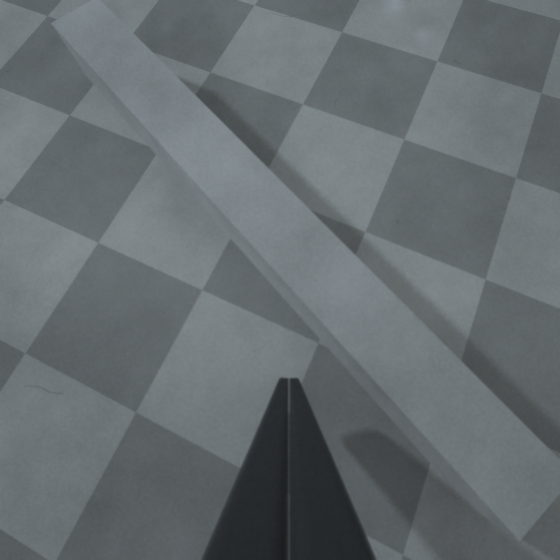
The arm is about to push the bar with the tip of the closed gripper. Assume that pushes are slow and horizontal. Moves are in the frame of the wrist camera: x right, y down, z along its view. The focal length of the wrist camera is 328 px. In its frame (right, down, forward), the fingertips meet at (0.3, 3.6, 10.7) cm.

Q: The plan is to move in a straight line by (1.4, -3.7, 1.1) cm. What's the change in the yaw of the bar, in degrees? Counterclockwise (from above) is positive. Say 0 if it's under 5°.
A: 9
